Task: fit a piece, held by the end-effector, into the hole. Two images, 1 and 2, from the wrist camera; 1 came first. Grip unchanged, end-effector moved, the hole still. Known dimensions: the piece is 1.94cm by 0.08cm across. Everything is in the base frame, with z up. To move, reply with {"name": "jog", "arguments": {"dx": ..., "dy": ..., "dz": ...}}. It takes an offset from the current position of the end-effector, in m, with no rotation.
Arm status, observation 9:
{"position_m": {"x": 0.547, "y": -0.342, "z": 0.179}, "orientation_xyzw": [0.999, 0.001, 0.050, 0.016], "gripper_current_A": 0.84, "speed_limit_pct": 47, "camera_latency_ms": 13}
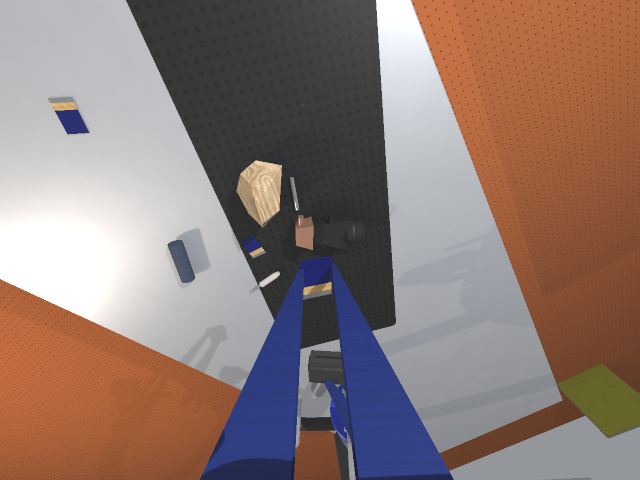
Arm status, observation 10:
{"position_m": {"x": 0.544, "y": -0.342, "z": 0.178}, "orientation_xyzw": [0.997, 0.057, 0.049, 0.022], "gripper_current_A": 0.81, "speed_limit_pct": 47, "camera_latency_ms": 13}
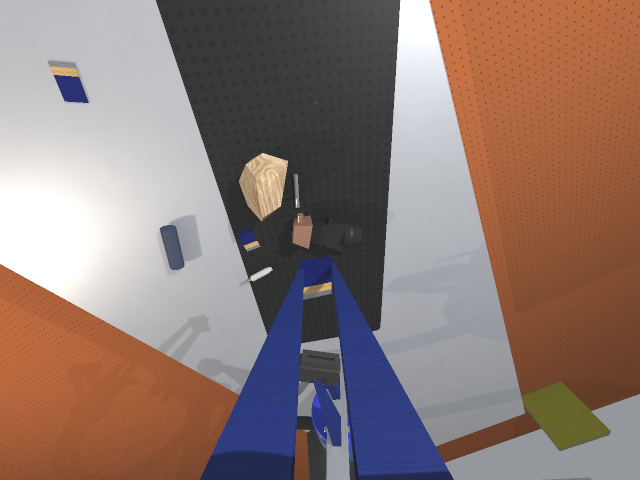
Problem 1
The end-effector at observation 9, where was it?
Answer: {"x": 0.547, "y": -0.342, "z": 0.179}

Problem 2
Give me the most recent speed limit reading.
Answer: 47%
